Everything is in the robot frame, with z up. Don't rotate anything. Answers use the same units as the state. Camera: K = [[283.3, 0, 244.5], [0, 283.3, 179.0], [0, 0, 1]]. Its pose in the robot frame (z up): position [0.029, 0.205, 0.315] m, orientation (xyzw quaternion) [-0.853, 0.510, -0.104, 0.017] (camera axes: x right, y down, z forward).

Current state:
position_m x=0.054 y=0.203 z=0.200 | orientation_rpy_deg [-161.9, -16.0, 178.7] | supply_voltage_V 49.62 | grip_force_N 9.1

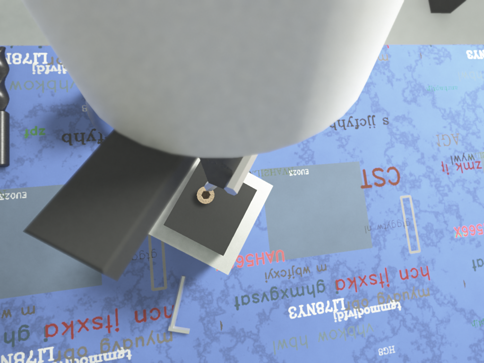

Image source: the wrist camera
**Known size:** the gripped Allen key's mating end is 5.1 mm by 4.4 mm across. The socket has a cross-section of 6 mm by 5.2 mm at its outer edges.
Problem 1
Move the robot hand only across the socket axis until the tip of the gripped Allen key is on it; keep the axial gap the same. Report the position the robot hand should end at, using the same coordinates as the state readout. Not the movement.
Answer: x=0.053 y=0.203 z=0.200
